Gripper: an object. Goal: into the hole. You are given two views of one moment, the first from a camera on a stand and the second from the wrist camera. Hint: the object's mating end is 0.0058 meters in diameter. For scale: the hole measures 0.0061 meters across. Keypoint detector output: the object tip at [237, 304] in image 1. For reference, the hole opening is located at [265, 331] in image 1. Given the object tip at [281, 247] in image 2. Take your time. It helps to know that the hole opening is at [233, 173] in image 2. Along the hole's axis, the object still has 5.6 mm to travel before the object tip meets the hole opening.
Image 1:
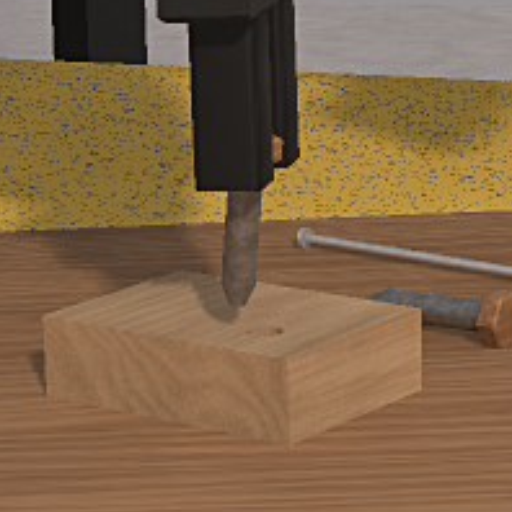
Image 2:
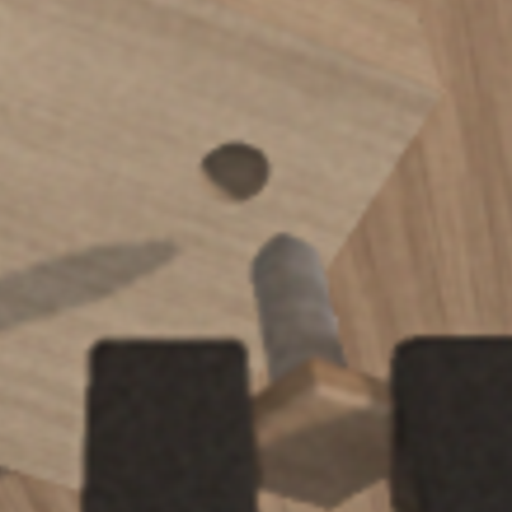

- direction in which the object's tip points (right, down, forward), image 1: [-0.04, 0.96, 0.27]
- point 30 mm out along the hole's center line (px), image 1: [261, 158]
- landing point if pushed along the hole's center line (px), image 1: [237, 336]
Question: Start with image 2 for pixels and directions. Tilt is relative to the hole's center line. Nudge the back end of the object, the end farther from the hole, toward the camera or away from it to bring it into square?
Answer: Away from it
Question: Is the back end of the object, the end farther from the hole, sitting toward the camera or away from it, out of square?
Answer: Toward the camera
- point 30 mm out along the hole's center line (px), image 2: [263, 399]
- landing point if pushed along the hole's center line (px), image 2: [275, 210]
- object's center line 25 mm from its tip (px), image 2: [317, 419]
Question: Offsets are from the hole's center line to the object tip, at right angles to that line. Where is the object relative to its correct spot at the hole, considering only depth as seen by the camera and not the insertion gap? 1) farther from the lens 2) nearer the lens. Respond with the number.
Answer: 1
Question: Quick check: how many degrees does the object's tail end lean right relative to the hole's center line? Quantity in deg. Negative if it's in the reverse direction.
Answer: +1
